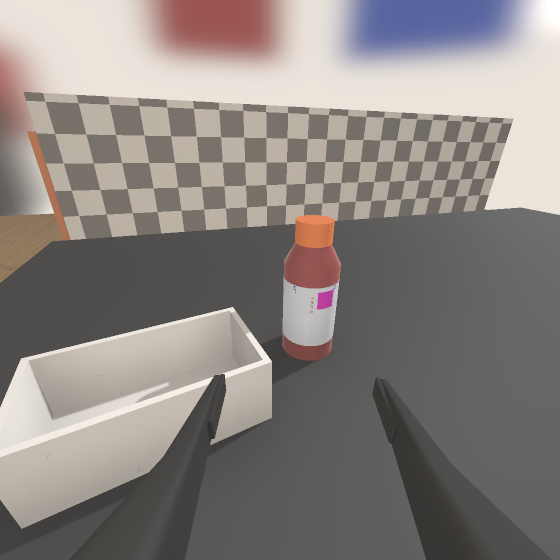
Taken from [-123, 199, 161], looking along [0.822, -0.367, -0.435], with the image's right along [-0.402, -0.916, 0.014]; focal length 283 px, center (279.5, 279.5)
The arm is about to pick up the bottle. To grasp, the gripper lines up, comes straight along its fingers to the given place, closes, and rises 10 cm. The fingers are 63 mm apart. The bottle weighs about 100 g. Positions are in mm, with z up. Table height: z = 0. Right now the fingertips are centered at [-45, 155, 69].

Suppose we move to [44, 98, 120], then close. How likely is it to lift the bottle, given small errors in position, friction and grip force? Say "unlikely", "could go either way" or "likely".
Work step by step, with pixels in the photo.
Open fingertips: [270, 209] and [363, 210]
Their height above the table: 120 mm
Way in: clear.
Between the pads: nothing. They close 4 mm to the side of it.
Answer: unlikely
